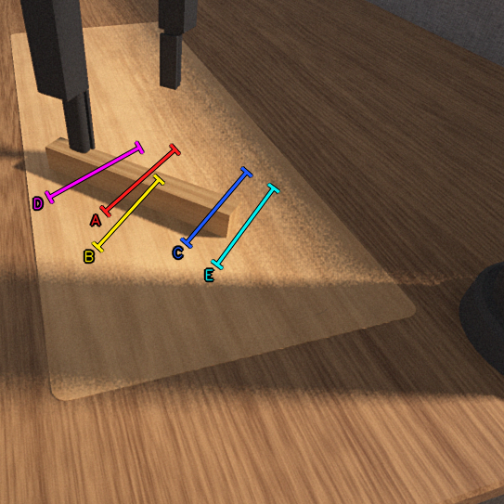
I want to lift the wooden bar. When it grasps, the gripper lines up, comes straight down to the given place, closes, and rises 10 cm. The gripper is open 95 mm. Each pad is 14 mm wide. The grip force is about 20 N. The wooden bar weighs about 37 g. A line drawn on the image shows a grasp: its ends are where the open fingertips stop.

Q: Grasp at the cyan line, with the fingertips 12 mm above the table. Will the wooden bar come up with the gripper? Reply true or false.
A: false
